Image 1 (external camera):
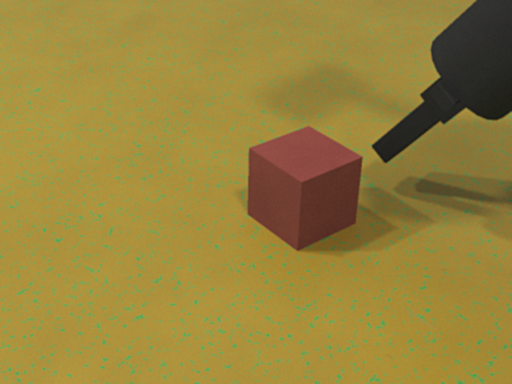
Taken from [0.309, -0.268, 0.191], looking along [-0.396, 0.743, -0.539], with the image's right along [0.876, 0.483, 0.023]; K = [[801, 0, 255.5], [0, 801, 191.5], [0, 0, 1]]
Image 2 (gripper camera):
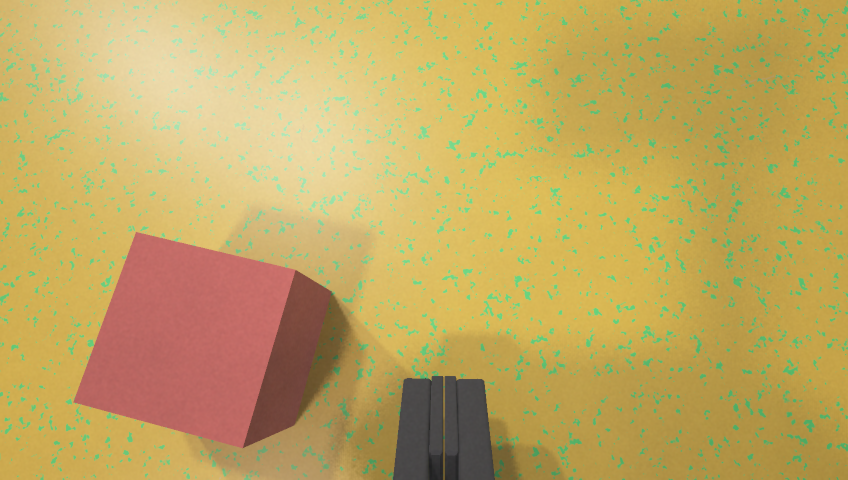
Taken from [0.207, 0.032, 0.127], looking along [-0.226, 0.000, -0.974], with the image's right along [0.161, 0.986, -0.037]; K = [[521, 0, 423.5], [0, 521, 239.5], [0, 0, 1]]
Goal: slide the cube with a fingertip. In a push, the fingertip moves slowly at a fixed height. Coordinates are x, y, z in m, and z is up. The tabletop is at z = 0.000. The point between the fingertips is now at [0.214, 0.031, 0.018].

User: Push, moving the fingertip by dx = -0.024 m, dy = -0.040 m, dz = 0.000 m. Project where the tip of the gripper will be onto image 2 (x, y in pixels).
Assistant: [237, 311]

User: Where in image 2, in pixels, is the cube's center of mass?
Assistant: [223, 338]

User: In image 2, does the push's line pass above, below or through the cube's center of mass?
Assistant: Above it

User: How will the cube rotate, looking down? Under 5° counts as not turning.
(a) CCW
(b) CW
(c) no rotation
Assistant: a

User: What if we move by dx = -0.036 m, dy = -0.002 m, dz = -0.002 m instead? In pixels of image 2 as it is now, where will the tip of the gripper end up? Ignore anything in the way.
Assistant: [405, 230]

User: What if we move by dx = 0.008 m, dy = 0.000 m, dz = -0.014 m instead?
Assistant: [449, 427]

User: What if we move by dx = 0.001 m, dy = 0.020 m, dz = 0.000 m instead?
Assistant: [540, 382]
